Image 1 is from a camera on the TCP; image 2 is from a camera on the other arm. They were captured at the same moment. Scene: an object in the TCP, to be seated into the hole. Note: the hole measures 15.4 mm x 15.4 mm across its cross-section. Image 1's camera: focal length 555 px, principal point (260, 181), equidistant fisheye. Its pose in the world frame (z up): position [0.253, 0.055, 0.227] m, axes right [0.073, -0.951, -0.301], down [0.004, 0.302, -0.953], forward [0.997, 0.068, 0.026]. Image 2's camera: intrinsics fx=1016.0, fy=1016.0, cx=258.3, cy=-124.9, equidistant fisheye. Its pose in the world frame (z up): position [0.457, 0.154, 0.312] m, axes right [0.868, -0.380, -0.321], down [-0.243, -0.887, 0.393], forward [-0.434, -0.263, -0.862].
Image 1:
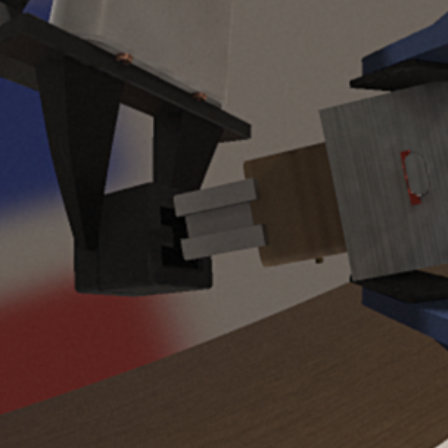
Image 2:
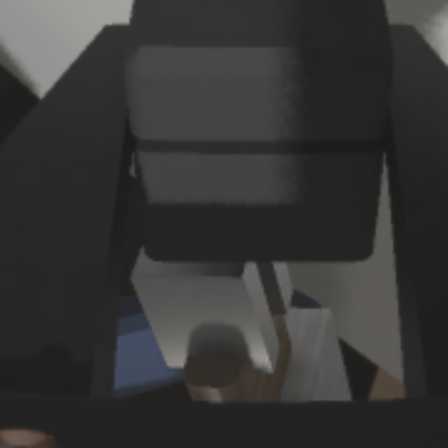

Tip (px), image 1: (192, 227)
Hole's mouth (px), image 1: (182, 237)
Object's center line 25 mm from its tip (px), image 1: (289, 207)
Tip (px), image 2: (200, 233)
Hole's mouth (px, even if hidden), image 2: (258, 182)
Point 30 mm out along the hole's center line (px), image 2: (258, 322)
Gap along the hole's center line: 9.4 mm
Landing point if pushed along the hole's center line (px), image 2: (197, 184)
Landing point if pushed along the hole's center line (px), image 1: (163, 232)
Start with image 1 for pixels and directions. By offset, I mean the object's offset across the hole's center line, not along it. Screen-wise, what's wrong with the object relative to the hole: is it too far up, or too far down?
It's too far up on the screen.
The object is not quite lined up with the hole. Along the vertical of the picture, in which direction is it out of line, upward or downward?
Upward
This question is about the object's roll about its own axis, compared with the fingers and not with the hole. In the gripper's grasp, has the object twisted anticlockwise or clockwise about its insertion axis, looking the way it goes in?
Clockwise
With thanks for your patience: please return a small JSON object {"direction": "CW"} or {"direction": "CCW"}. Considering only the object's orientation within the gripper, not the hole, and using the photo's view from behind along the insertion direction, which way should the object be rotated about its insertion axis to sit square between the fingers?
{"direction": "CCW"}
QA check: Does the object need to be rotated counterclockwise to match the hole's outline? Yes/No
No
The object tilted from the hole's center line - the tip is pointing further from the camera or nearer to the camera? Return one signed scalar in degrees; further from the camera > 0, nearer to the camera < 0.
-11
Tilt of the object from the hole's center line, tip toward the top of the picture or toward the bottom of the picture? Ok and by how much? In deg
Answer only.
1 degree down
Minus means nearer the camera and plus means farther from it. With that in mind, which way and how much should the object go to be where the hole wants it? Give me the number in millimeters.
+7.2 mm
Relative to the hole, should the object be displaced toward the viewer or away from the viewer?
Away from the viewer
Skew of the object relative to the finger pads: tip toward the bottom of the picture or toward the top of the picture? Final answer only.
Down
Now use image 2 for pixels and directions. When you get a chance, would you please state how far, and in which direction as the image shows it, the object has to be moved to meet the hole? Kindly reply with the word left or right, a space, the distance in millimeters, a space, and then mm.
right 7.5 mm
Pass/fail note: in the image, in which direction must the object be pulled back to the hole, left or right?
Right
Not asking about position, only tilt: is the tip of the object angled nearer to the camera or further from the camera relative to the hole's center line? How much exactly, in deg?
4 degrees further
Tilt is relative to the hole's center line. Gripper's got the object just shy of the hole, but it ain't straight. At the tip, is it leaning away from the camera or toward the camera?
Away
